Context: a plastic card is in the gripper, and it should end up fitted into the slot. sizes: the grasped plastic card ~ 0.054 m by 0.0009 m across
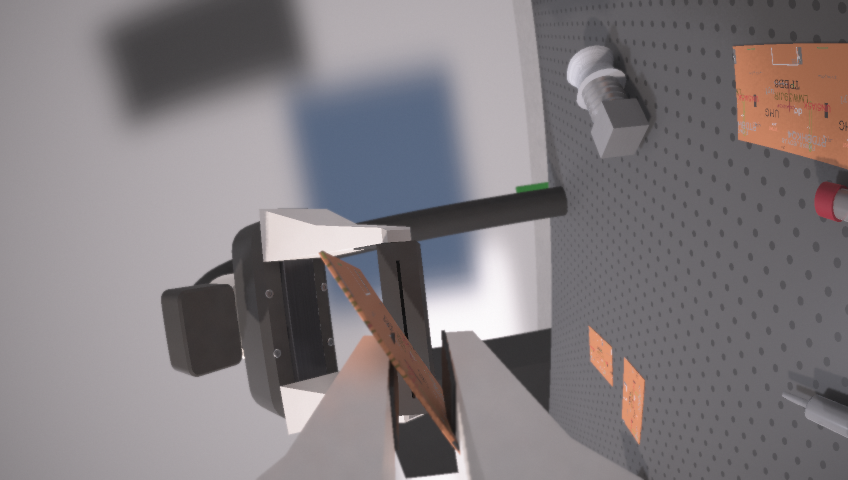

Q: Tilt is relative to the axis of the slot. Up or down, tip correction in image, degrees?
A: Up 3°
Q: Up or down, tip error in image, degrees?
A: Down 3°
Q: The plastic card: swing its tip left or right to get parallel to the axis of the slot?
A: Right
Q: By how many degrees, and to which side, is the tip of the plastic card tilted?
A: 6° to the left
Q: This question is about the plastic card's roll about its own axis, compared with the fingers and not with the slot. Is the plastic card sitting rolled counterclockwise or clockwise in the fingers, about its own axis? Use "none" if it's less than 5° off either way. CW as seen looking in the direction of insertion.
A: Counterclockwise
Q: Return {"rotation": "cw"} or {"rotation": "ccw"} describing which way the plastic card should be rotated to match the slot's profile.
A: {"rotation": "cw"}
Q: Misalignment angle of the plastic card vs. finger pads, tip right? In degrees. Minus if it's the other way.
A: -2
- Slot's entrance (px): [405, 331]
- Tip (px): [399, 329]
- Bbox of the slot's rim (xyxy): [396, 262, 415, 396]
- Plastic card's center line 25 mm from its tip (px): [400, 337]
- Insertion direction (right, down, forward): [0.04, 0.05, 1.00]
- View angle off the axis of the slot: 10°
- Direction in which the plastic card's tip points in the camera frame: [-0.07, 0.10, 0.99]
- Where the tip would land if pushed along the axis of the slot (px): [400, 328]
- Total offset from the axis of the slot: 0.23 cm
